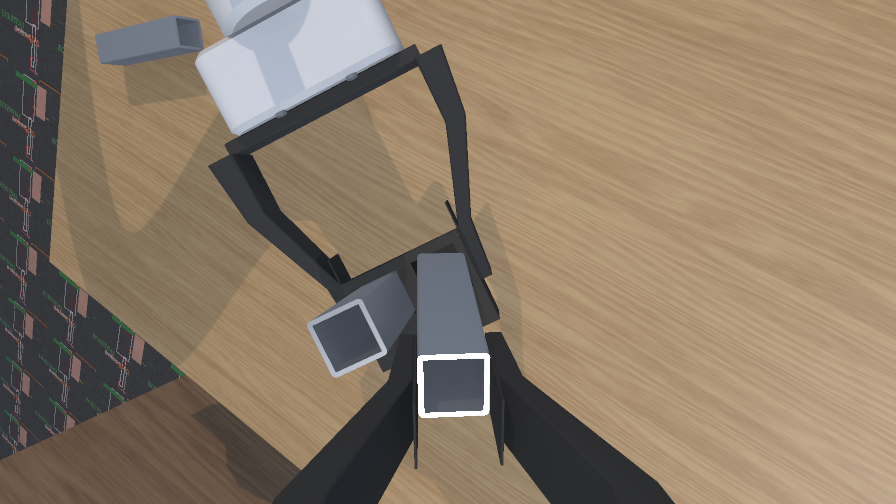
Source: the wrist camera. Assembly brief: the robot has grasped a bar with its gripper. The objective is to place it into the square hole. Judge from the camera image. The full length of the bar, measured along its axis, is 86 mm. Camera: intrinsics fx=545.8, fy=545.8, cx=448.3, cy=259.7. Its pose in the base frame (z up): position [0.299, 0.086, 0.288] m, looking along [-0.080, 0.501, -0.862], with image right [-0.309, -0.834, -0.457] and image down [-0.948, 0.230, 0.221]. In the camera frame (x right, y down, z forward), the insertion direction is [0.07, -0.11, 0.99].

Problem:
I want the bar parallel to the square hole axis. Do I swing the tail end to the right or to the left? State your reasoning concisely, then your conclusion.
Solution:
Tip at [441, 275]
50 mm back along its center line: [447, 328]
If it were straight, that would be at [428, 295]
The difference has a component of 17.8 px to the right
At about 2.95 px/mm, that's 17.8 / 2.95 = 6.0 mm
Its tail end leans asin(6.0 / 50) = 7° that way, so its tip points to the left
Final answer: left
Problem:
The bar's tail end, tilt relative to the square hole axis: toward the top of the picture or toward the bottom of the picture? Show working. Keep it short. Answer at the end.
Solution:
Tip at [441, 275]
50 mm back along its center line: [447, 328]
If it were straight, that would be at [428, 295]
The difference has a component of 33.4 px toward the bottom of the picture
At about 2.92 px/mm, that's 33.4 / 2.92 = 11.4 mm
Its tail end leans asin(11.4 / 50) = 13° that way, so its tip points toward the top of the picture
Final answer: down
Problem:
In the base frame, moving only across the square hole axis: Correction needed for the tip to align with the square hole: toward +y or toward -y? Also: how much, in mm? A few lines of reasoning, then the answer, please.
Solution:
Move to the right ≈ 0.0 mm, along [-0.31, -0.86, -0.40]
Move toward the bottom of the picture ≈ 0.0 mm, along [-0.95, 0.28, 0.13]
y: 0.0 × -0.86 + 0.0 × 0.28 = 0.0 mm
Final answer: 0.0 mm
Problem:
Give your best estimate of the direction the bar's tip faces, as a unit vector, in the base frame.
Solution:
[0.25, 0.44, -0.86]
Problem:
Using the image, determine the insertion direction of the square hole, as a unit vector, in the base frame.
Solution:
[0.00, 0.42, -0.91]
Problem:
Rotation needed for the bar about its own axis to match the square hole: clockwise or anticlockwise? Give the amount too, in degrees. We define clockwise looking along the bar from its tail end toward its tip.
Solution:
25° anticlockwise
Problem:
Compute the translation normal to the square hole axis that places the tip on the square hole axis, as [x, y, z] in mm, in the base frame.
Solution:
[0.0, 0.0, 0.0]
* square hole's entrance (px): [441, 274]
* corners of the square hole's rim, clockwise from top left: [410, 263], [452, 242], [473, 285], [431, 305]
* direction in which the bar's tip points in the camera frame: [-0.05, -0.33, 0.94]
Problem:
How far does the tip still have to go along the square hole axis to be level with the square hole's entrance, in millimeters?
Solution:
Hard to tell when looking along the axis: roughly 0 to 8 mm. A look from the side would settle it.
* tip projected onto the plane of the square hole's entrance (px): [441, 274]
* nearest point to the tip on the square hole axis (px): [441, 275]
